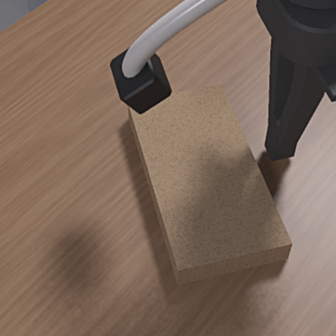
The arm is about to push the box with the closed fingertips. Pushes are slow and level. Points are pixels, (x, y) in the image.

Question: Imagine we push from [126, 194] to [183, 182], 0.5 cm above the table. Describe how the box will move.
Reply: It slides along with almost no turn.
